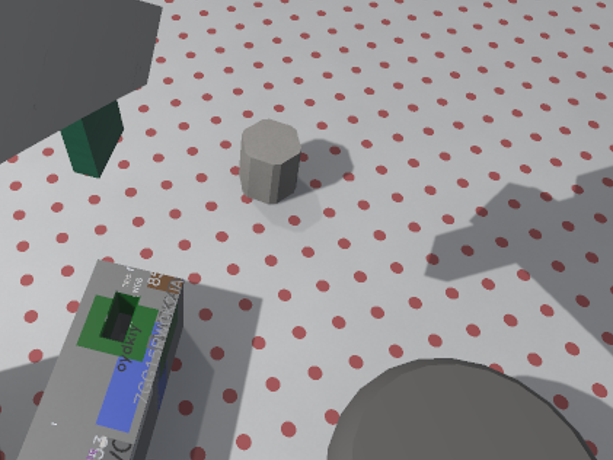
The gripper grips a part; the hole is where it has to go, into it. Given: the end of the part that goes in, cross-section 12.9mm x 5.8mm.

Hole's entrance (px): (120, 315)
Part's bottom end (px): (99, 150)
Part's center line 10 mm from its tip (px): (91, 120)
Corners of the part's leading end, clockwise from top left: (99, 123), (124, 129), (99, 178), (73, 172)
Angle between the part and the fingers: 44°
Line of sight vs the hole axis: 31°
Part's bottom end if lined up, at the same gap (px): (106, 141)
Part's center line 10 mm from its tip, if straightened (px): (96, 116)
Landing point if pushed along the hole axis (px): (115, 323)
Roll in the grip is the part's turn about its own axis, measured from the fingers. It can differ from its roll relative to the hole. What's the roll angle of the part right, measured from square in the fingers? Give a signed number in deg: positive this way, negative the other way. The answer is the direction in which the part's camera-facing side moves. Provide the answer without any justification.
-2
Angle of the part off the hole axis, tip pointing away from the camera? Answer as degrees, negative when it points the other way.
+5
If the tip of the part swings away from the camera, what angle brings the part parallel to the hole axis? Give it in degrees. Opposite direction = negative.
-5
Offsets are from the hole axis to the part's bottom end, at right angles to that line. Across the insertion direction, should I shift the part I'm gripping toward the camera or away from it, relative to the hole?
I should shift it away from the camera.
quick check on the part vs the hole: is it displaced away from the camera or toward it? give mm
toward the camera, 2.1 mm
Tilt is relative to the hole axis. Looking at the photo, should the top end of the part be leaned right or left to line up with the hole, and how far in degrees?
Right, 7°
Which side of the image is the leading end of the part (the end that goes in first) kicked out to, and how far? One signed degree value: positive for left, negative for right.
-7°
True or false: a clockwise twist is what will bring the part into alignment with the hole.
False
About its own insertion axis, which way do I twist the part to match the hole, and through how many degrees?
Counterclockwise, through 5 degrees.
